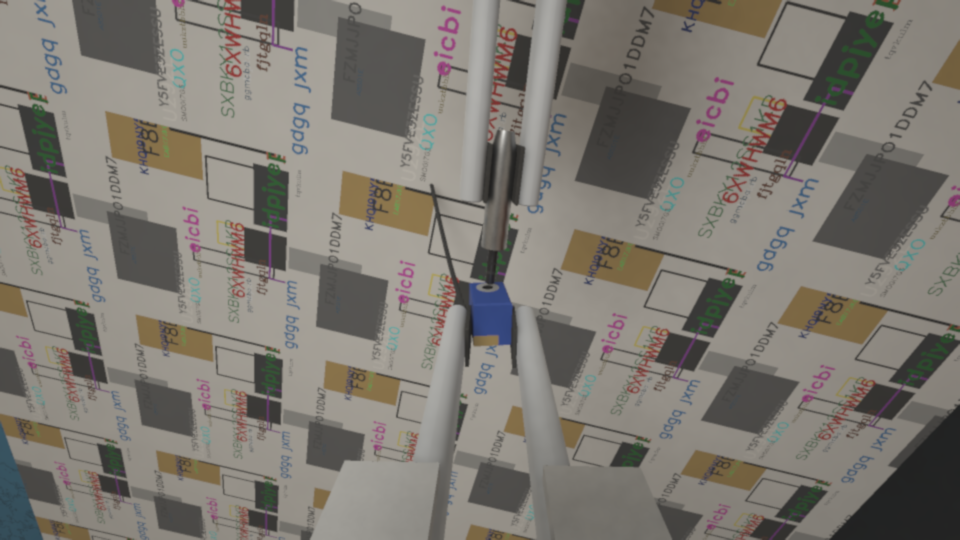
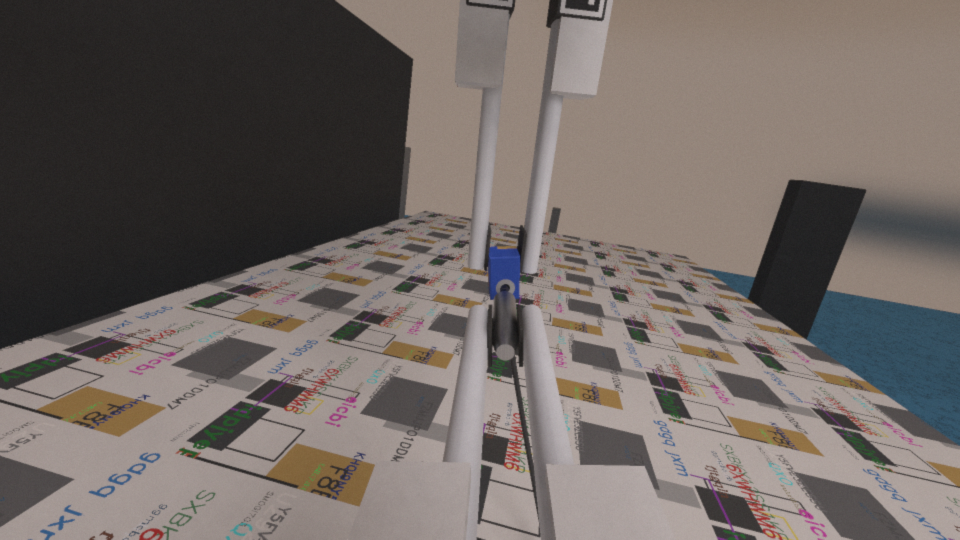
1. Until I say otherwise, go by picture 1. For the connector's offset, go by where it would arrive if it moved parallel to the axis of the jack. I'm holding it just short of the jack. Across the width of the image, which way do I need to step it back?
To the left.

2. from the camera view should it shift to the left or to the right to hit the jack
to the left

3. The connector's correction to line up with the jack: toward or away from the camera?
Away

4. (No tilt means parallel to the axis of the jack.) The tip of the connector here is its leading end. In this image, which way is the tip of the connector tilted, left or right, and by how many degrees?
Left, 5 degrees

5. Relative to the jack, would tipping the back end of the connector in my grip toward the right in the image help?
No

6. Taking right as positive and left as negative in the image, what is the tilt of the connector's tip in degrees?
-5°
